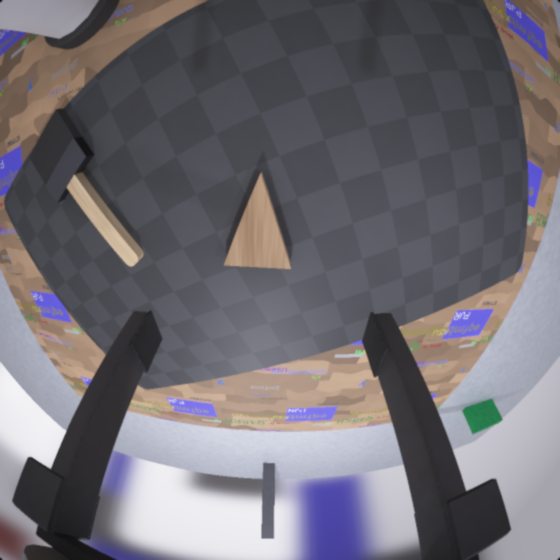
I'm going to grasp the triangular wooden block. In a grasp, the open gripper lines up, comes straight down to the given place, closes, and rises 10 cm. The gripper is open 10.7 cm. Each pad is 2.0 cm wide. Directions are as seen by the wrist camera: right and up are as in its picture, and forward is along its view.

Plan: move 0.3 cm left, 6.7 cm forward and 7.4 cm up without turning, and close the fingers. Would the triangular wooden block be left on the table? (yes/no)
yes

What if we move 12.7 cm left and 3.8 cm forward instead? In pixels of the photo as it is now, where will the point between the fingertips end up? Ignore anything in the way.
(101, 310)

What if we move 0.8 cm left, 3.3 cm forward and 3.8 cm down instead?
(251, 375)
